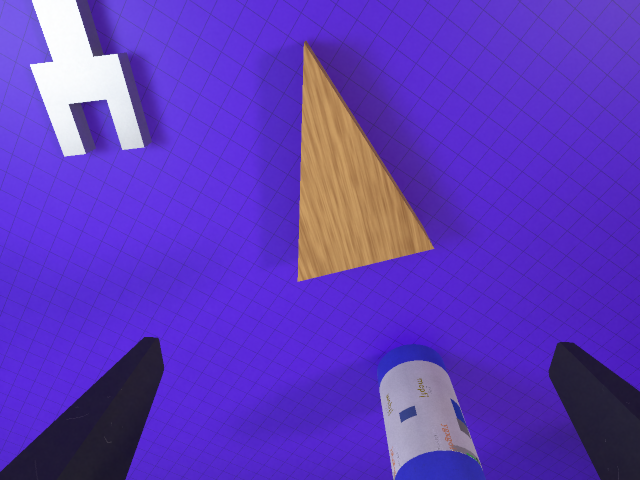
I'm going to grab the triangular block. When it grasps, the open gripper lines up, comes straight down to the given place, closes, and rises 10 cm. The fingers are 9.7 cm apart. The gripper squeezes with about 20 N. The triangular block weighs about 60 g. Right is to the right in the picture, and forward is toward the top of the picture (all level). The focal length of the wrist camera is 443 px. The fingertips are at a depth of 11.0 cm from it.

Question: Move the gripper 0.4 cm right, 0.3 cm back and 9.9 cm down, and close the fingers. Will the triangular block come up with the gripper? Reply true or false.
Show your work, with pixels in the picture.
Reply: Open fingertips: (242, 211) and (457, 214)
Their height above the table: 3.4 cm
Way in: clear.
Between the pads: nothing. They close 0.7 cm short of it.
Answer: false
